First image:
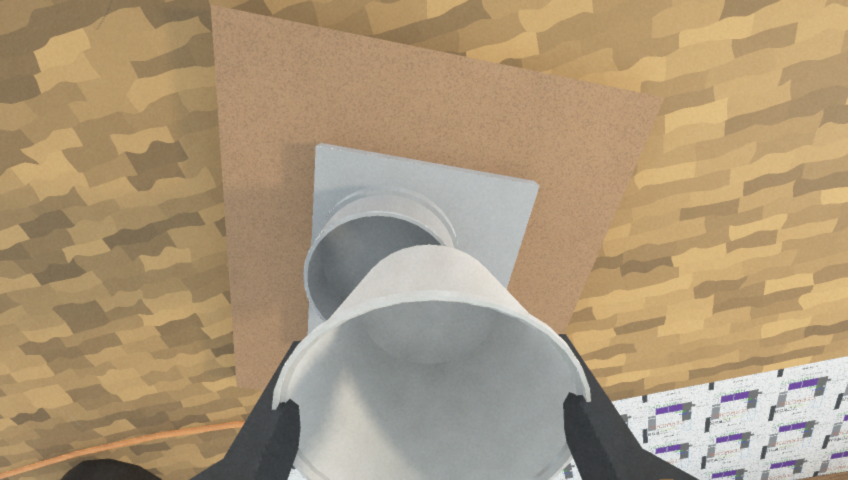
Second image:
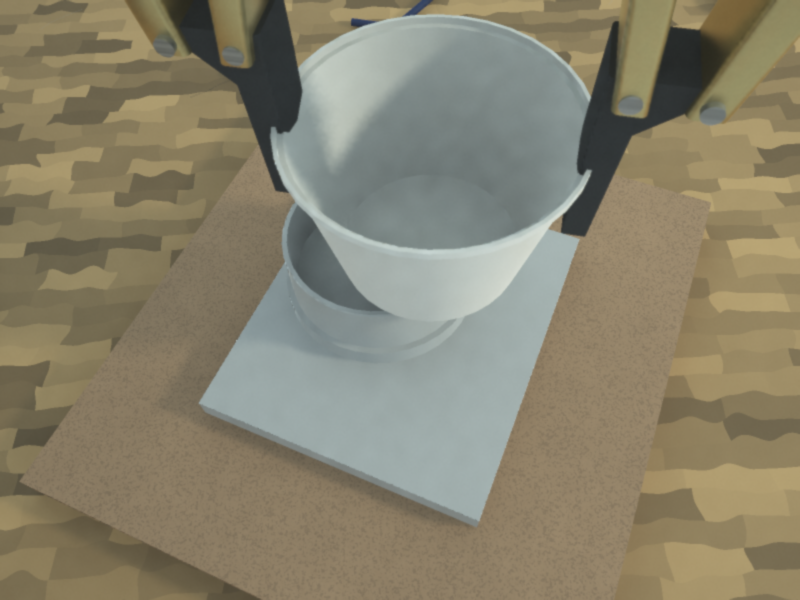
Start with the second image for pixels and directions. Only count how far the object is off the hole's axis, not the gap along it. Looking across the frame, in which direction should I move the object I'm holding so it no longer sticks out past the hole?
To the left.

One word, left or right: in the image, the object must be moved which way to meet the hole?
left

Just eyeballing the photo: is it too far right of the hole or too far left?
It's too far right.

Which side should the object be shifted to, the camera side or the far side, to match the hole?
The far side, 10.3 mm.

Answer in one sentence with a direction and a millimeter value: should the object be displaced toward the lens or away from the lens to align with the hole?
It should be displaced 10.3 mm away from the lens.
